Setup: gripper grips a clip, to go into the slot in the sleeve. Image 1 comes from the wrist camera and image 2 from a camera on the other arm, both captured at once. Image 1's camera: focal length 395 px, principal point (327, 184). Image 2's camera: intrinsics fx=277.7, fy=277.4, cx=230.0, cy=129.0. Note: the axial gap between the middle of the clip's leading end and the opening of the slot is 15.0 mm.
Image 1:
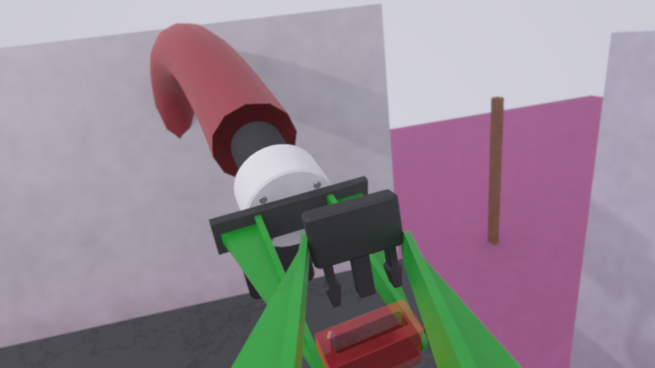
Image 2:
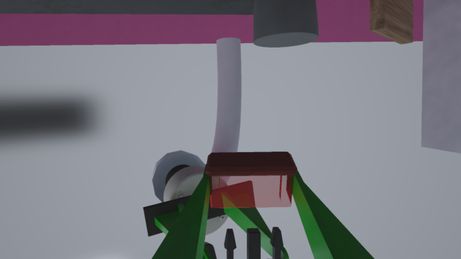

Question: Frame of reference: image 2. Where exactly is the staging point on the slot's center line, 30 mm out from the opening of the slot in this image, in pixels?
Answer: (249, 241)
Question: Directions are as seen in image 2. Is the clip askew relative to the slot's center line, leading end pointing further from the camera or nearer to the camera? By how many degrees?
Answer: Further, 20°
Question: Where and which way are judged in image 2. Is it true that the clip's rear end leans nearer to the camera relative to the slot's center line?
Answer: Yes
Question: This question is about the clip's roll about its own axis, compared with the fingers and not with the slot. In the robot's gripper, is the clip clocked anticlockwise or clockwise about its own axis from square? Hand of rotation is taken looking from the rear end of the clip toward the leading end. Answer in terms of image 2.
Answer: Anticlockwise
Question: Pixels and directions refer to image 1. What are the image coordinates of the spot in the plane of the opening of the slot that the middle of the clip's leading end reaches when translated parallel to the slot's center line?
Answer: (365, 315)
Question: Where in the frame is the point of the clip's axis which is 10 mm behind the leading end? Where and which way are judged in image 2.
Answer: (253, 248)
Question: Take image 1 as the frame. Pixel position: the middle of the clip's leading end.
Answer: (365, 292)
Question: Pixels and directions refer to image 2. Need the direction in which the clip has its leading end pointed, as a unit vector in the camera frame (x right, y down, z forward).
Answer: [0.00, -1.00, -0.03]
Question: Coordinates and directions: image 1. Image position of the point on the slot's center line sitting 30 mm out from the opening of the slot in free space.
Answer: (371, 282)
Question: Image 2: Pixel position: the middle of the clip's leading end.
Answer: (253, 230)
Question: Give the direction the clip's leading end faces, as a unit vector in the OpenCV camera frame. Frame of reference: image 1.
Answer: [0.18, 0.93, 0.31]
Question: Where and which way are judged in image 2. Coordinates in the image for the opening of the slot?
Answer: (249, 198)
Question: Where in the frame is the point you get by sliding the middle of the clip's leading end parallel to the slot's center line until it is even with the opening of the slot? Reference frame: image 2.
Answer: (254, 206)
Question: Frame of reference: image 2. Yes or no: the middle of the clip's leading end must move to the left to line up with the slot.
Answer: Yes
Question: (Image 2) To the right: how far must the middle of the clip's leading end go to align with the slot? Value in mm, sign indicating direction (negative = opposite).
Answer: -2.3
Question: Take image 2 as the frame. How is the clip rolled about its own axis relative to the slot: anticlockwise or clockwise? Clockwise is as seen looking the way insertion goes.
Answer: Clockwise
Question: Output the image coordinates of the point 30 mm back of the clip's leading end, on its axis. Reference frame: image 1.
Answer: (353, 224)
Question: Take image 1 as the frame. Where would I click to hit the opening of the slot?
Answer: (369, 331)
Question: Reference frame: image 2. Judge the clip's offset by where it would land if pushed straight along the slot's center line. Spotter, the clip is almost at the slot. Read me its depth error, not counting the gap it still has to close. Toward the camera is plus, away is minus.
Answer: +7.3 mm
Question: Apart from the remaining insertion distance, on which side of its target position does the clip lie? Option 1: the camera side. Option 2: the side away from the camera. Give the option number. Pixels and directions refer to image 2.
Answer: 1
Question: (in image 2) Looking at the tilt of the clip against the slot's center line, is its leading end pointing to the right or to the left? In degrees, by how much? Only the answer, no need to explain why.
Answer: Left, 1°
